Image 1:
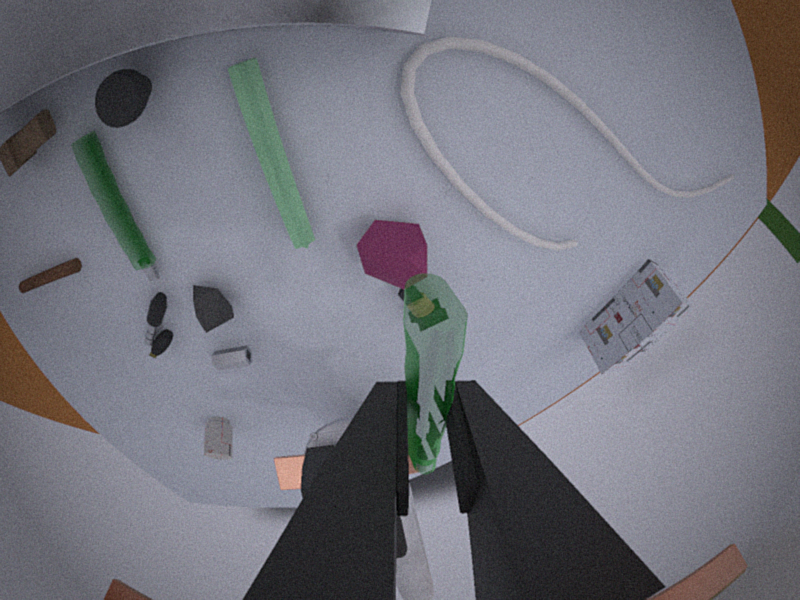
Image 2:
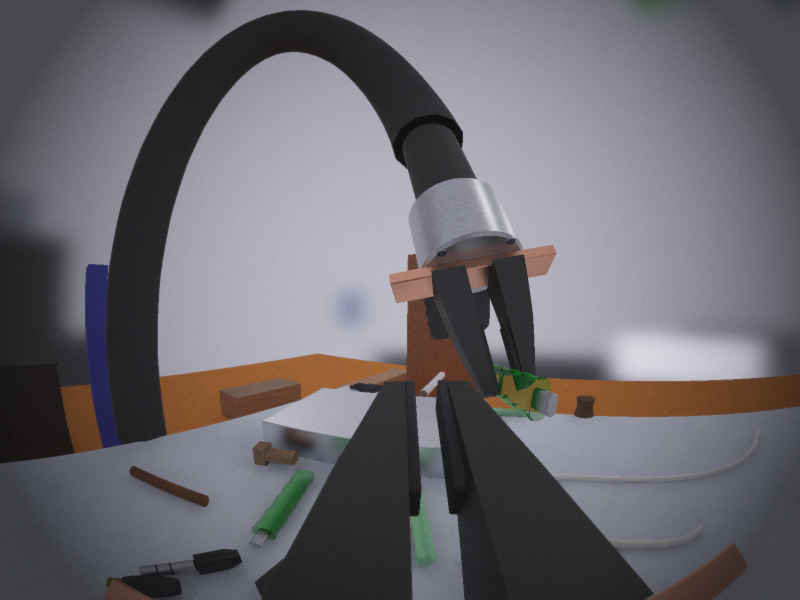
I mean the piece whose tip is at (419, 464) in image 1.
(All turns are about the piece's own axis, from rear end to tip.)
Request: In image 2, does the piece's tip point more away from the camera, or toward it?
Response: Toward

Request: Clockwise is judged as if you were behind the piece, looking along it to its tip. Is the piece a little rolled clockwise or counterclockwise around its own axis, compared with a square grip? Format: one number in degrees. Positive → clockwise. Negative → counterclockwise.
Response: -19

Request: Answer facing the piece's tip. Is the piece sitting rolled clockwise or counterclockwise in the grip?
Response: Clockwise

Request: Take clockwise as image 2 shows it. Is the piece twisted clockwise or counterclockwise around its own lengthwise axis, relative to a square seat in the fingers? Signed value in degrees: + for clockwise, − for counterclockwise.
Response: 19

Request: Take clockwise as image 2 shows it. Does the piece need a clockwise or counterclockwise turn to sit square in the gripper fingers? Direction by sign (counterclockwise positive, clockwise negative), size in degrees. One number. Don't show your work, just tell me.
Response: 19
